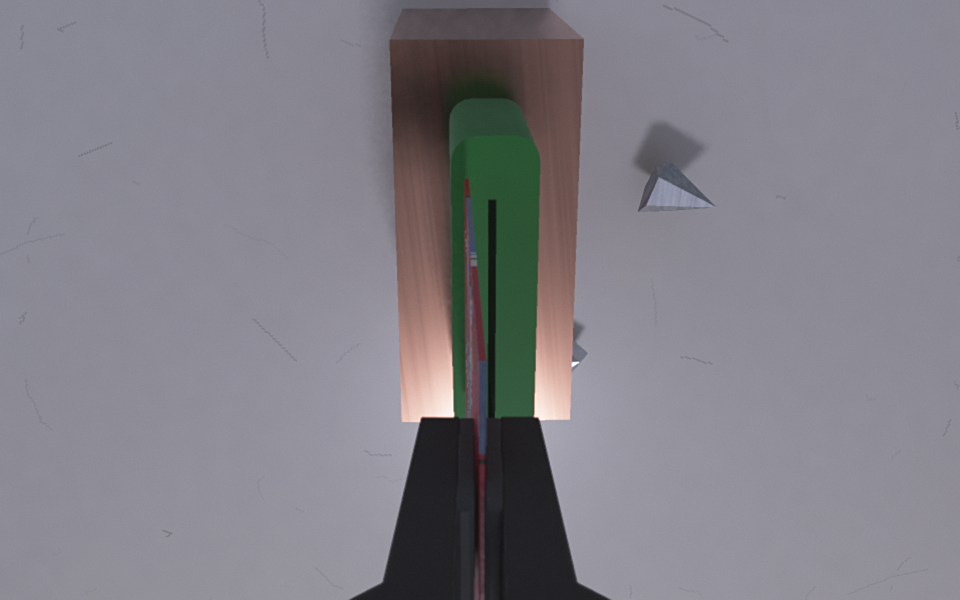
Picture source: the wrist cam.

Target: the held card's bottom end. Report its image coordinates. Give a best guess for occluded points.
x=467, y=305
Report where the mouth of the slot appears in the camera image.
x=491, y=322
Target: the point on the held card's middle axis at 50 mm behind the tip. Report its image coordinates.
x=474, y=420
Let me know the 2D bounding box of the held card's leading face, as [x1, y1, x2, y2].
[464, 185, 469, 414]
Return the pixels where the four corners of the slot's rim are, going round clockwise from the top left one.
x=488, y=202, x=496, y=202, x=495, y=432, x=487, y=432
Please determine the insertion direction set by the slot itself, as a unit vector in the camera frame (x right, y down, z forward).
[-0.04, -0.36, 0.93]
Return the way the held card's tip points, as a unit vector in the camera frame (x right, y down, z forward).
[-0.03, -0.36, 0.93]
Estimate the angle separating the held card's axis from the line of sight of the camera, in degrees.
22 degrees
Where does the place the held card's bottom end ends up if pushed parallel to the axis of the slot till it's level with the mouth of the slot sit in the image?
x=466, y=295
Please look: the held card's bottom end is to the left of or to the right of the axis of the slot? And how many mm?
Left, 5 mm
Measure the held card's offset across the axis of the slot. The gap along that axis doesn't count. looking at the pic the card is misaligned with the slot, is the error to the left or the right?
to the left
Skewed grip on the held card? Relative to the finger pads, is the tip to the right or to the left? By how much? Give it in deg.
Left, 2 degrees
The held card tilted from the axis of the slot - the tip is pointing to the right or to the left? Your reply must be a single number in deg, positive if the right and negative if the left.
0
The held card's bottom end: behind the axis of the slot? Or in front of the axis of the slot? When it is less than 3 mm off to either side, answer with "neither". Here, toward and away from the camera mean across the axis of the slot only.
In front
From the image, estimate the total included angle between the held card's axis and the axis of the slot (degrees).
0 degrees
